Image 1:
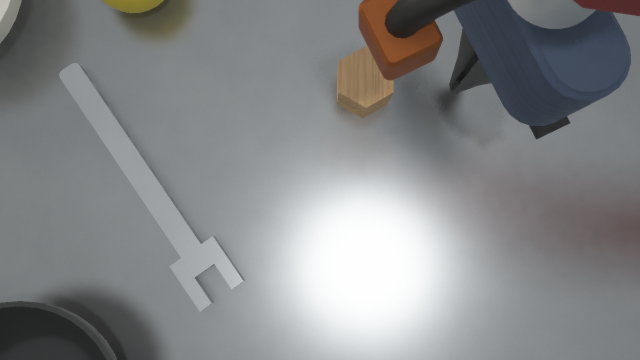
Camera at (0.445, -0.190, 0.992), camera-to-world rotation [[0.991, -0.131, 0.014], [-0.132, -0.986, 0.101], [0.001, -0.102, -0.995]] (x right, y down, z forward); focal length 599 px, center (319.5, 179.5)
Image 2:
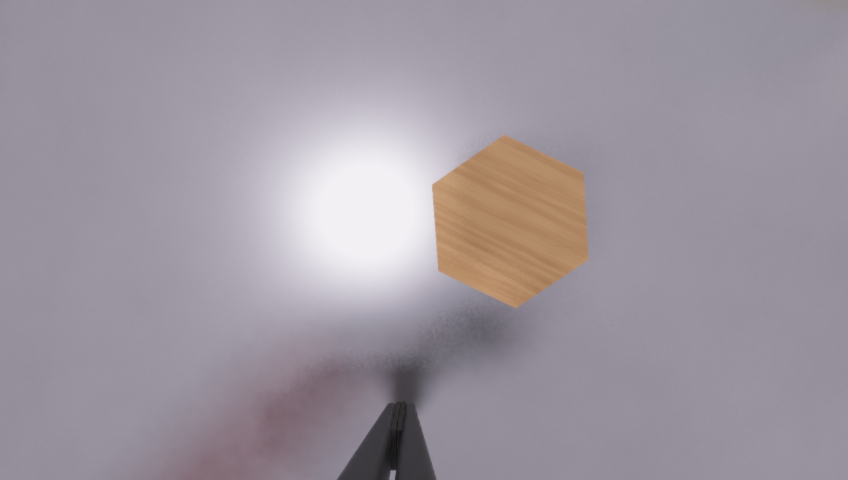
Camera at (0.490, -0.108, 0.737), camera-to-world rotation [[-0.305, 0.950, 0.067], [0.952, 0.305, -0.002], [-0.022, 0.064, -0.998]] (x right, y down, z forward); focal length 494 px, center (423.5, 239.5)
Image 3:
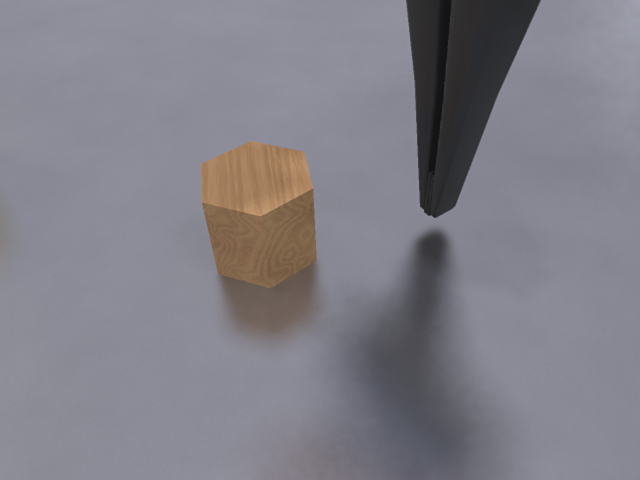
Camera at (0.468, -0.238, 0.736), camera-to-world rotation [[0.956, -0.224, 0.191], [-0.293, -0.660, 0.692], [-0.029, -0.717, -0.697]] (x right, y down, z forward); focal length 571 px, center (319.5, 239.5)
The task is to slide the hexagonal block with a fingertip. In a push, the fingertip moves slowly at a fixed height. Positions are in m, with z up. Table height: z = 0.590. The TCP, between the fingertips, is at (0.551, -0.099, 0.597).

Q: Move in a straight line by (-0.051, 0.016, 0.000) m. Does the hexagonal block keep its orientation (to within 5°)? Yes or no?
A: No

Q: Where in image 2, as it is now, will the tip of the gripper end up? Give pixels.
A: (509, 271)

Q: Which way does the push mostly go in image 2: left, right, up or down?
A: up

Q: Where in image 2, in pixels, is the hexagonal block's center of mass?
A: (500, 220)

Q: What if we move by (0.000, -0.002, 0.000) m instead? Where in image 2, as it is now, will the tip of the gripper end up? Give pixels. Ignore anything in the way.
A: (394, 417)
